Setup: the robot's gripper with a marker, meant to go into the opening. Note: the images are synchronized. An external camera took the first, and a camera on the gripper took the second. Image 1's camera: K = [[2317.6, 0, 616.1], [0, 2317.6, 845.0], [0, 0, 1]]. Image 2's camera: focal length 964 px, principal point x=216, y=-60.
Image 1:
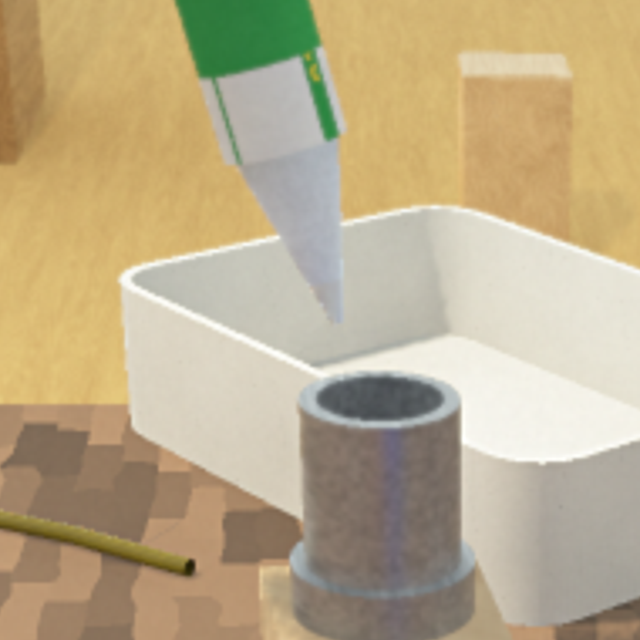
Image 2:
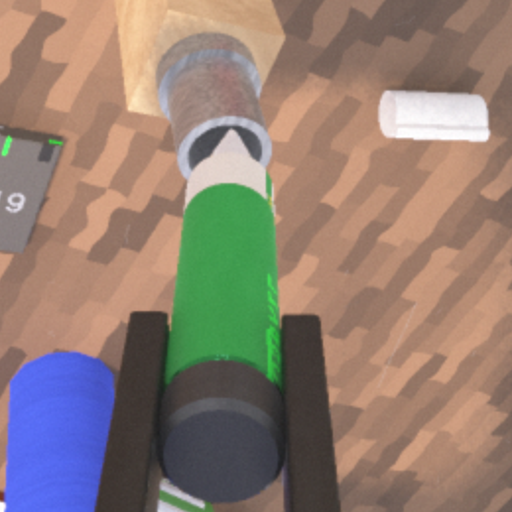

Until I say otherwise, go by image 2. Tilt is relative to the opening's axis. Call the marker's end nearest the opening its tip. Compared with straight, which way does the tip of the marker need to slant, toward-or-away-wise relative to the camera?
Toward the camera
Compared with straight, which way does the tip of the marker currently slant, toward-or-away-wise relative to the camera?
Away from the camera
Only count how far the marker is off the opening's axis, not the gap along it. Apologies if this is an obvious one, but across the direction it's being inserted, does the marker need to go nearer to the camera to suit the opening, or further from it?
further
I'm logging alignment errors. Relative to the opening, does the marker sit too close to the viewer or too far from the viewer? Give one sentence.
It sits too close to the viewer.
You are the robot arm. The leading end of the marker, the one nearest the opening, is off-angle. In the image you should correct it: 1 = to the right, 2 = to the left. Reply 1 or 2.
2
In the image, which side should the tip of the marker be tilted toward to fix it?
Left
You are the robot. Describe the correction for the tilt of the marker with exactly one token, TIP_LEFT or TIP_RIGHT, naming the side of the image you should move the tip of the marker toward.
TIP_LEFT
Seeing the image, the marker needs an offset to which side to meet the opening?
The left
